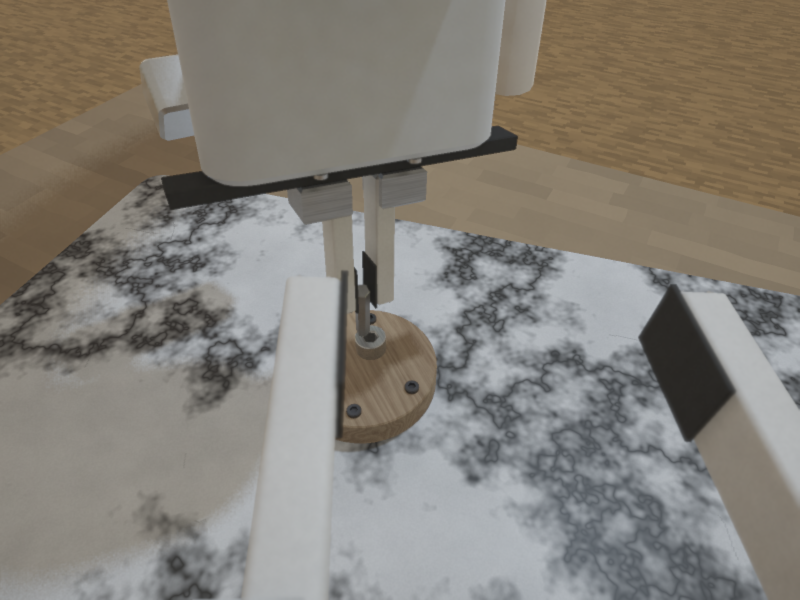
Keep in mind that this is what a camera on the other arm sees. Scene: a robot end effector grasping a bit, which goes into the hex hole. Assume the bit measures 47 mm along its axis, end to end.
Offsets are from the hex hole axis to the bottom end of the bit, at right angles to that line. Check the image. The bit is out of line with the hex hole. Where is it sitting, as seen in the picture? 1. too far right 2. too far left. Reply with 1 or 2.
2
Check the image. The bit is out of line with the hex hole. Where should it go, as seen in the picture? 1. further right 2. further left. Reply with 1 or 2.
1
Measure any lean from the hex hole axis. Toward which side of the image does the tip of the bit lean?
Left
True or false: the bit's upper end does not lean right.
false
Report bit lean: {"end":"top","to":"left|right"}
{"end":"top","to":"right"}
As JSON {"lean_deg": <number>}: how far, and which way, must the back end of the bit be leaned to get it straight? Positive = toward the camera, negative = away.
{"lean_deg": -22}
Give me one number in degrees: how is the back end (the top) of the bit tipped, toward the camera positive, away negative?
+22°
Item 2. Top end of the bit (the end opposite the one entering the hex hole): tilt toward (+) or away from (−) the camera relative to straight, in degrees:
22°
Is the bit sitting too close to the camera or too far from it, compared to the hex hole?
Too far
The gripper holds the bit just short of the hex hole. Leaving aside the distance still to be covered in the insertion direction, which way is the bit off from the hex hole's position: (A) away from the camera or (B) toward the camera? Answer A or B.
A
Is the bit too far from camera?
Yes
